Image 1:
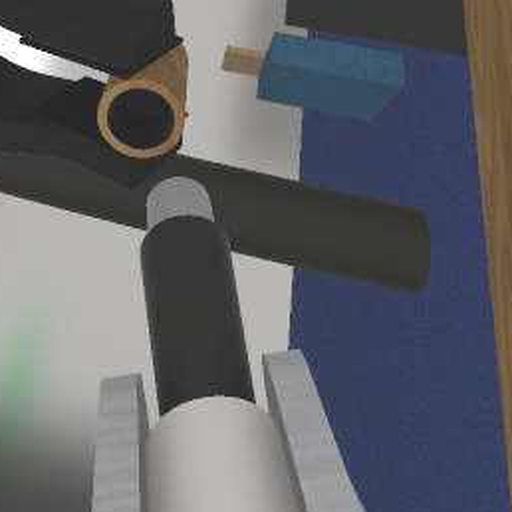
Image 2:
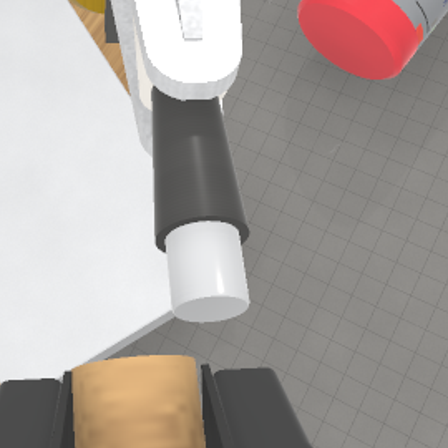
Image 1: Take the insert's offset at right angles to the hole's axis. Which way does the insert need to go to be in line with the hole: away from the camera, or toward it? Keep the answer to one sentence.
It needs to go toward the camera.
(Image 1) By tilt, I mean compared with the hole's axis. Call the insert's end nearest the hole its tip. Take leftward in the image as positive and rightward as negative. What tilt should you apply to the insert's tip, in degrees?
-8.4°
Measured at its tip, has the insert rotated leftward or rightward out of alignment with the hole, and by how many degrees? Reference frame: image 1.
Leftward, 8.4°
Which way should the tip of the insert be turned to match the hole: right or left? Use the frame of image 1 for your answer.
Right
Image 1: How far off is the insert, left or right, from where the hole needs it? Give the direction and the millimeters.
8.2 mm right
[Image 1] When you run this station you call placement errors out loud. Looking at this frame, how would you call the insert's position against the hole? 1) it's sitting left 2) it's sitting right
2
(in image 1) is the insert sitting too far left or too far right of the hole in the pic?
too far right
